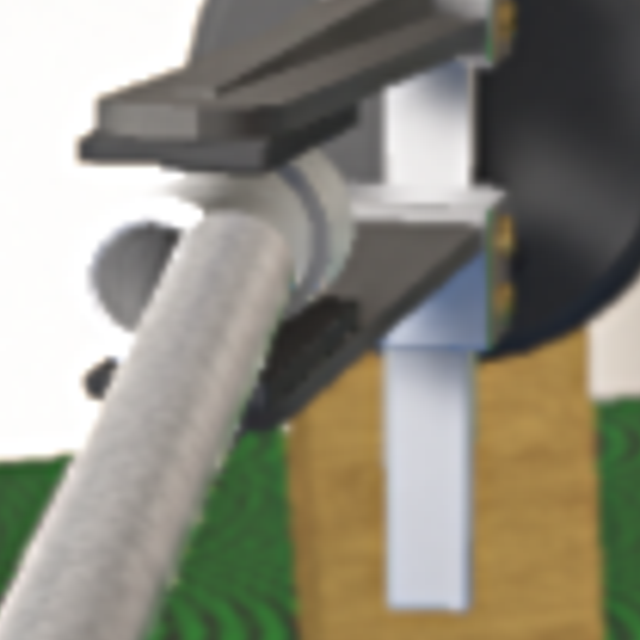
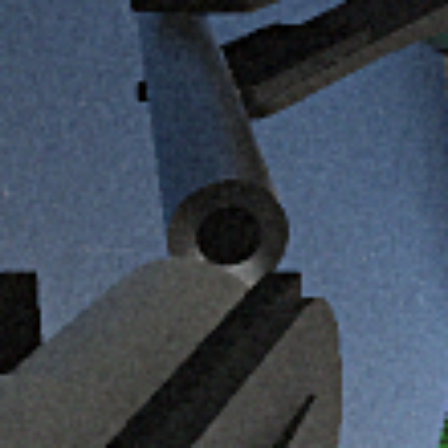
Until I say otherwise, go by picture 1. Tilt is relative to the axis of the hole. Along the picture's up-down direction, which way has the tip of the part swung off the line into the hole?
Upward
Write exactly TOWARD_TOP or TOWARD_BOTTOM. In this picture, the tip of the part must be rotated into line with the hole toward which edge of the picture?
TOWARD_BOTTOM
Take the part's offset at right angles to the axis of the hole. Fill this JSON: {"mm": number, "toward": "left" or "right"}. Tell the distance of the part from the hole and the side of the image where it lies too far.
{"mm": 7, "toward": "right"}
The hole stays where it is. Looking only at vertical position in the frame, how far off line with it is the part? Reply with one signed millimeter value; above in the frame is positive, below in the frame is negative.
+2 mm
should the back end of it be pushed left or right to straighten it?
right
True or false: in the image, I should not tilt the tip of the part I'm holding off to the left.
False
